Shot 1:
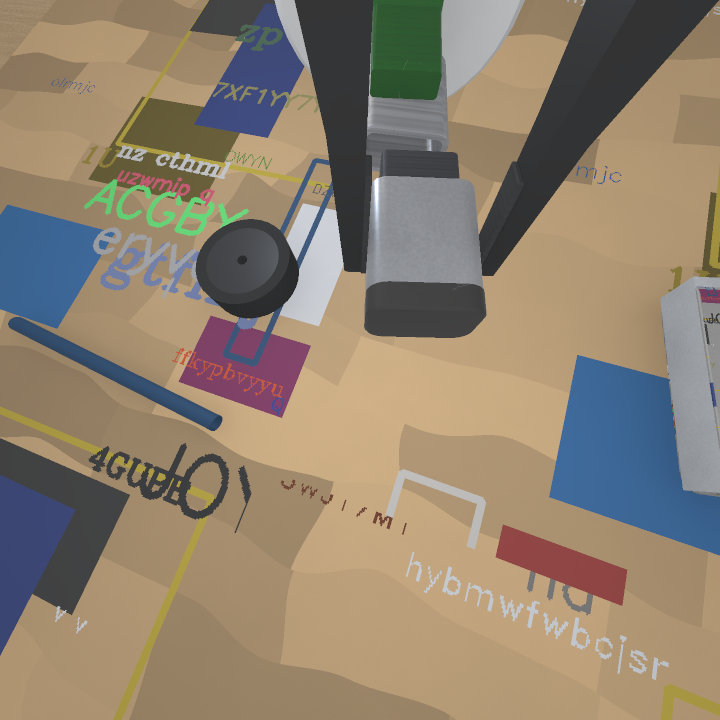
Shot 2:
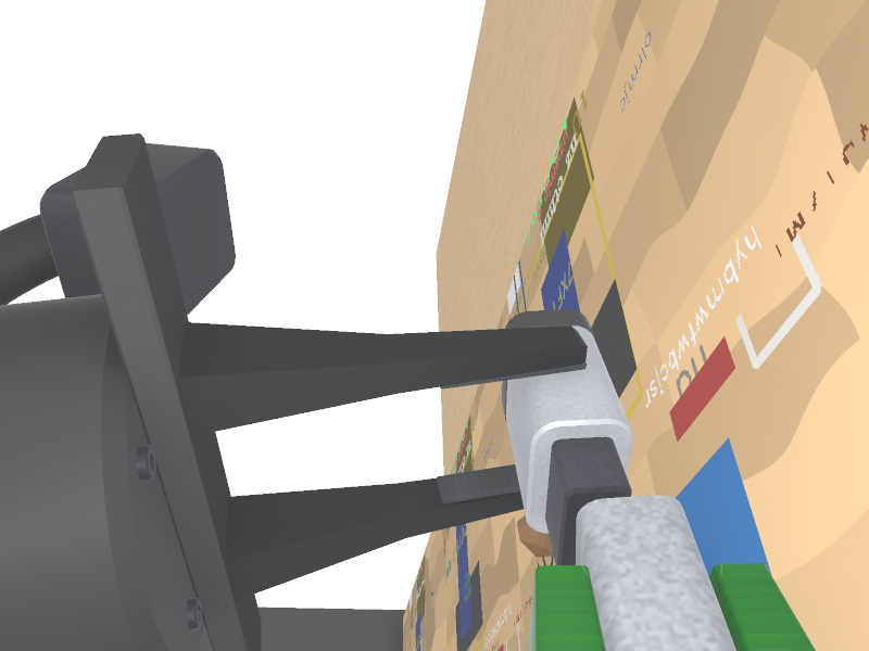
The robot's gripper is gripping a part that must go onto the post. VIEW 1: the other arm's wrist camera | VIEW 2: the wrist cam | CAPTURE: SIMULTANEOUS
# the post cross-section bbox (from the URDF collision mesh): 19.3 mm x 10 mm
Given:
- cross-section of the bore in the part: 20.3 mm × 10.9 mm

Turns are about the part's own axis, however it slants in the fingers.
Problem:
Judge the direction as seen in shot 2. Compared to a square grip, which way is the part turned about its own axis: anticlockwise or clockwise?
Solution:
anticlockwise

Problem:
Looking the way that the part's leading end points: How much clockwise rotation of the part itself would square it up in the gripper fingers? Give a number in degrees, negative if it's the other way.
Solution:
5

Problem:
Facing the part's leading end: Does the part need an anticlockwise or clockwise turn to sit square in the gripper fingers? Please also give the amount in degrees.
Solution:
anticlockwise, 5°

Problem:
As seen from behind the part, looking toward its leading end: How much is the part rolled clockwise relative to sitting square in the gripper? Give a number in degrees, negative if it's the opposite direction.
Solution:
-5

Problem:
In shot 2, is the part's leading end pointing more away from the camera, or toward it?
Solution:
away
